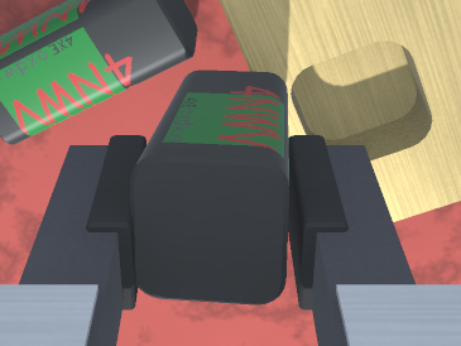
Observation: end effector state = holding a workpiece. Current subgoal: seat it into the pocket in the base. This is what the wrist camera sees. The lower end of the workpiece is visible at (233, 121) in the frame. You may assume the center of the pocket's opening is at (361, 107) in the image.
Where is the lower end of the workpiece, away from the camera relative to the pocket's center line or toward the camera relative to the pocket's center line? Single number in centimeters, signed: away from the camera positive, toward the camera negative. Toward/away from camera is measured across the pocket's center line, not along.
-0.9

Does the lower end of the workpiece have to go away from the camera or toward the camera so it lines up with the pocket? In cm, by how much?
Away, 0.9 cm

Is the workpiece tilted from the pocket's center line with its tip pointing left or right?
Right

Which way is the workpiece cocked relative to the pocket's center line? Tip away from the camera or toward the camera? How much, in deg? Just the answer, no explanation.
Away, 10°

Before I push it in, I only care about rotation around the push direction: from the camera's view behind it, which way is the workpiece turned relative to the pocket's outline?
Clockwise

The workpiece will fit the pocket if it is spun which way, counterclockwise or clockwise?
counterclockwise

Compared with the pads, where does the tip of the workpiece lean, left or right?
Right

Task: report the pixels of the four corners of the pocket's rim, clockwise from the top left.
(281, 76), (404, 31), (439, 137), (323, 176)

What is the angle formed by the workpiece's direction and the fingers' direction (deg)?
13°

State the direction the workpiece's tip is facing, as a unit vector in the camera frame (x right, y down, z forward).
[0.10, -0.22, 0.97]

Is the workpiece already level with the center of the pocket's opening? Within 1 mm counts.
No

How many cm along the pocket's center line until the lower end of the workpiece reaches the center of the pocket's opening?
1.0 cm

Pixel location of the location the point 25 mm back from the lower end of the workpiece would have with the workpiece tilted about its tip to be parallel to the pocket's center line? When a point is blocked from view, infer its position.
(234, 177)

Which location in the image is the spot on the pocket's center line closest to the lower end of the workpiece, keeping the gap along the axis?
(369, 126)

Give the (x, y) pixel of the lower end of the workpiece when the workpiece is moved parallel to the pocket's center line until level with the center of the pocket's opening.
(233, 102)

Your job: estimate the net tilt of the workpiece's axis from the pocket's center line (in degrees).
11°

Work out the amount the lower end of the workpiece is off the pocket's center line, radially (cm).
3.3 cm
